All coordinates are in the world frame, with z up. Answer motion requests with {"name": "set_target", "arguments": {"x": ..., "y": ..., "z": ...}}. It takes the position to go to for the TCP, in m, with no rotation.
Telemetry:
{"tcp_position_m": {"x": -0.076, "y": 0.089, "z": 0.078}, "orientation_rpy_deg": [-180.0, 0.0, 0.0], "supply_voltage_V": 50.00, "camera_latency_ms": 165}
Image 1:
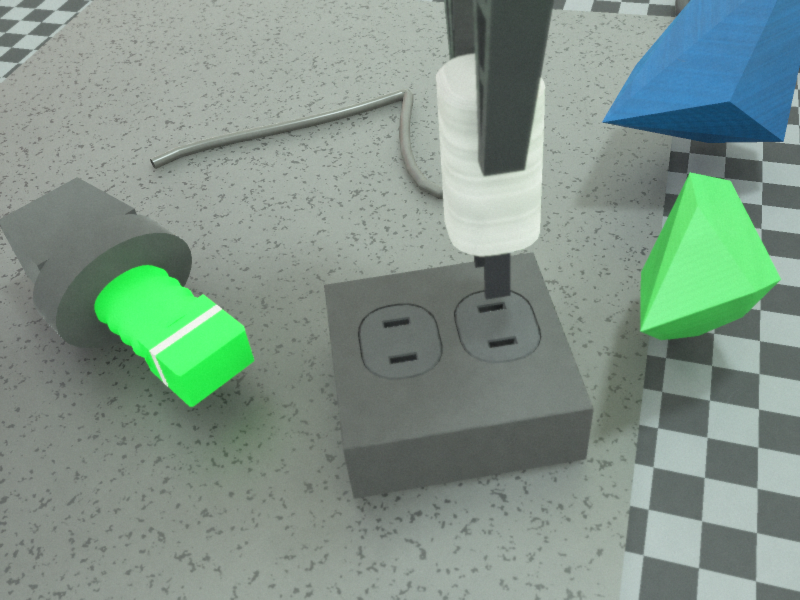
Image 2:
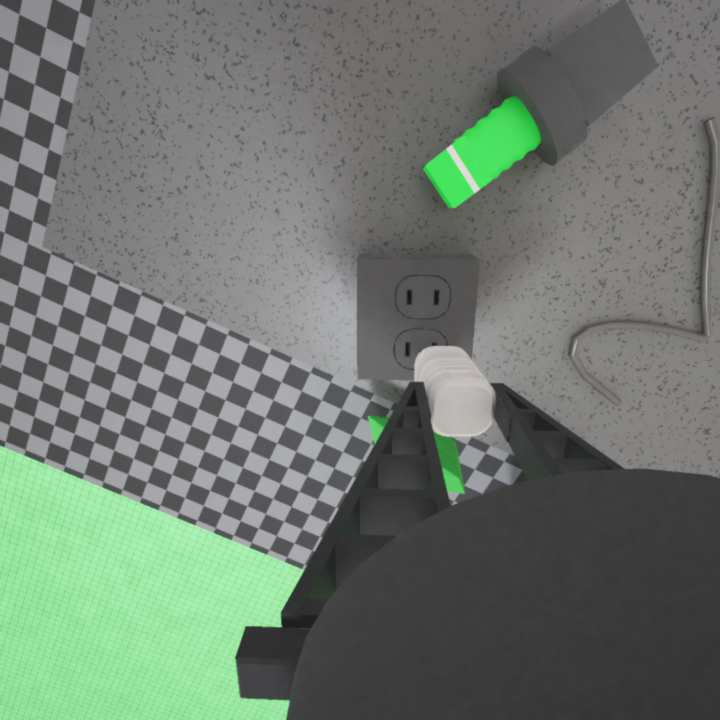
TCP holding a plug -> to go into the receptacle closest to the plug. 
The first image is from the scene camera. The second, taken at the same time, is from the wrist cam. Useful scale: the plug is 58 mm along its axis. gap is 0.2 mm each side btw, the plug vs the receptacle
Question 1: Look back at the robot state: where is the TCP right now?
{"x": -0.076, "y": 0.089, "z": 0.078}
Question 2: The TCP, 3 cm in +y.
{"name": "set_target", "arguments": {"x": -0.076, "y": 0.119, "z": 0.078}}
